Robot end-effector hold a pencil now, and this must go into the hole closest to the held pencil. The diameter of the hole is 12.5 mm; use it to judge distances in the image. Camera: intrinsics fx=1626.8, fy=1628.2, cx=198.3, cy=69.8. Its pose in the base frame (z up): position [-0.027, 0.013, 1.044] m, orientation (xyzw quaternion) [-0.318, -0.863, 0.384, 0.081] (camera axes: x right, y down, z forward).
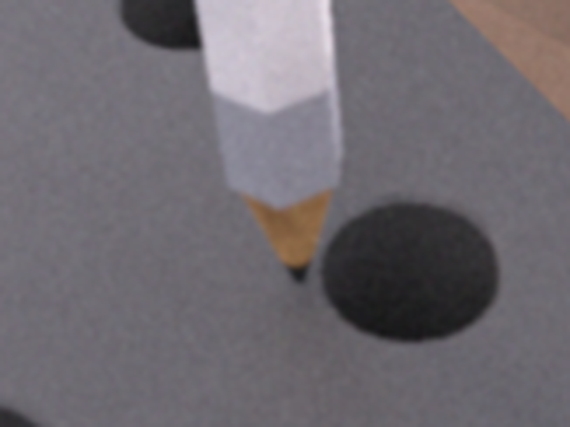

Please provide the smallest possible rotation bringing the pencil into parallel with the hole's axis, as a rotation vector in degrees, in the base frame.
[-2, 0, 0]
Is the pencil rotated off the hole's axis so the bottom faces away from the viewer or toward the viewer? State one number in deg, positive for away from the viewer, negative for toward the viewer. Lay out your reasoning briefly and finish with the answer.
If it were straight, the pencil would be seen about 38° from end-on
It's seen about 40° from end-on
Its upper end leans 40 - 38 = 2° away from the viewer, so its bottom points toward the viewer
So: -2
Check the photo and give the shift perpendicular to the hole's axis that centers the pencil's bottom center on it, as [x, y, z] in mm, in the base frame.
[-6.5, 4.1, 0.0]
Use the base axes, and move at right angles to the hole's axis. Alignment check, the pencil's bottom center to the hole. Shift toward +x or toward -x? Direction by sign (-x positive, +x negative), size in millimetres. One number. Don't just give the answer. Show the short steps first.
Move to the right ≈ 7.6 mm, along [-0.78, 0.63, 0.00]
Move away from the viewer ≈ 0.9 mm, along [-0.63, -0.78, 0.00]
x: 7.6 × -0.78 + 0.9 × -0.63 = -6.5 mm
So: 6.5
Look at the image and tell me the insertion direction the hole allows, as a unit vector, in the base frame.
[0.00, 0.00, -1.00]
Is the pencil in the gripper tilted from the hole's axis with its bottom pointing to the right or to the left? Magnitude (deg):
right, 1 degree
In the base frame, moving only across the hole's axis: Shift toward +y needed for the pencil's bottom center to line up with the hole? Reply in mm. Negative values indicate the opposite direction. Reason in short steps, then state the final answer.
Move to the right ≈ 7.6 mm, along [-0.78, 0.63, 0.00]
Move away from the viewer ≈ 0.9 mm, along [-0.63, -0.78, 0.00]
y: 7.6 × 0.63 + 0.9 × -0.78 = 4.1 mm
So: 4.1
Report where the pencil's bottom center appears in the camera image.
[299, 279]
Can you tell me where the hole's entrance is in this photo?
[409, 265]
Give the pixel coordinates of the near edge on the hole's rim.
[416, 338]
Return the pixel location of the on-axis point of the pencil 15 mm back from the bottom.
[280, 128]
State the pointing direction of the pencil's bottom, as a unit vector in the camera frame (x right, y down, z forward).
[0.12, 0.72, 0.68]
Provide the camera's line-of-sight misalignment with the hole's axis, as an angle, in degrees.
39 degrees
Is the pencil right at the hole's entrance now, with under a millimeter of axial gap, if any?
yes
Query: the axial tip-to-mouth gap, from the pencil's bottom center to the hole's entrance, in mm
0.2 mm
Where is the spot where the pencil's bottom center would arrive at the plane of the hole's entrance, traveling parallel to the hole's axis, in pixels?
[300, 281]
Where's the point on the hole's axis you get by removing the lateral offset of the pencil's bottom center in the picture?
[409, 263]
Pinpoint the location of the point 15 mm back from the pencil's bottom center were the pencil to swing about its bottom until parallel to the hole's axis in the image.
[285, 131]
